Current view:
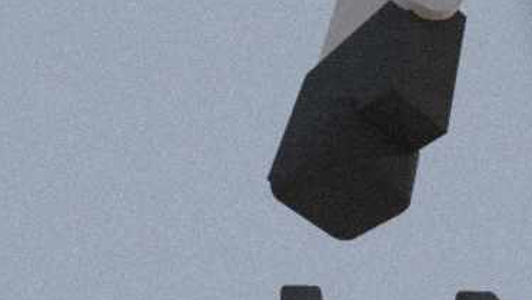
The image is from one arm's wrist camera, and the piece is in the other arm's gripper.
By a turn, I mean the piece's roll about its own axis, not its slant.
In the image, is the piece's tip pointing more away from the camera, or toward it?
toward
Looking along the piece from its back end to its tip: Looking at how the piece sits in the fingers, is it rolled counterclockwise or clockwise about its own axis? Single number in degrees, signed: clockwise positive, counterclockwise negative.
-17
